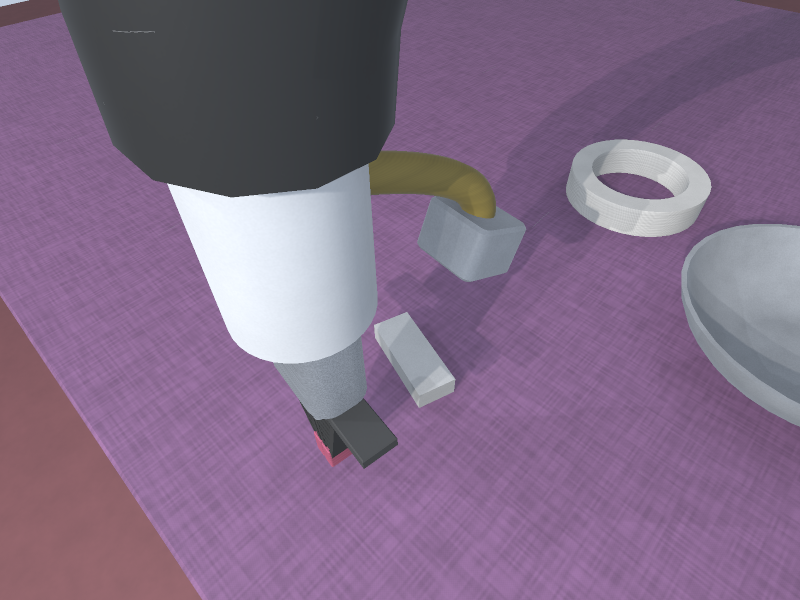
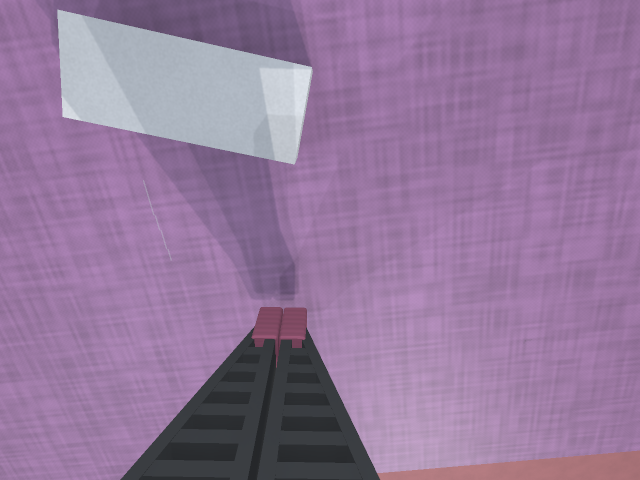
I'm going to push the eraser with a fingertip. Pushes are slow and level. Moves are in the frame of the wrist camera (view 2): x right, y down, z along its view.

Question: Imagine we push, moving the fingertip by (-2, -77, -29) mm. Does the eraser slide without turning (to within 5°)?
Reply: No
